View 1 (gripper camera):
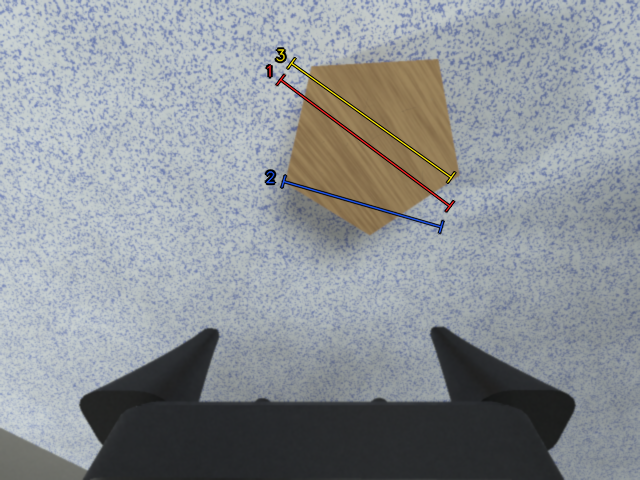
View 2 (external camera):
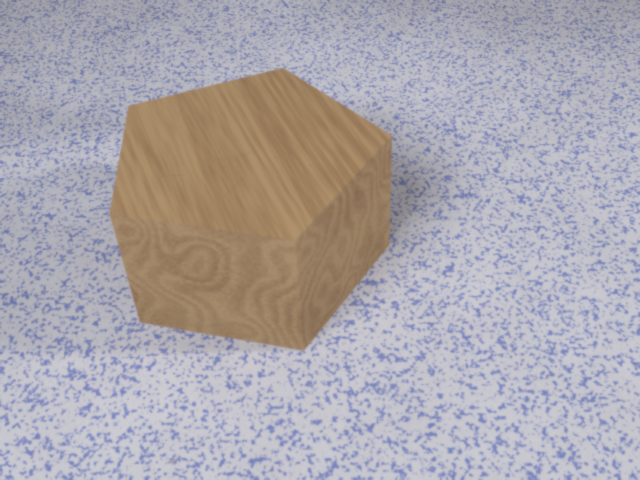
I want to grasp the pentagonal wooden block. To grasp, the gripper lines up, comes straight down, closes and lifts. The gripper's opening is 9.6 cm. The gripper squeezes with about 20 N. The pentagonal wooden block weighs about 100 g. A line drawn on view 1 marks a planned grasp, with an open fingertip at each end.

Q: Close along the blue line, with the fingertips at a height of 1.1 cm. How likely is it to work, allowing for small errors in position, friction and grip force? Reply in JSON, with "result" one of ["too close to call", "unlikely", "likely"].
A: {"result": "unlikely"}

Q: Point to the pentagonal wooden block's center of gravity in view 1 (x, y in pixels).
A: [366, 141]
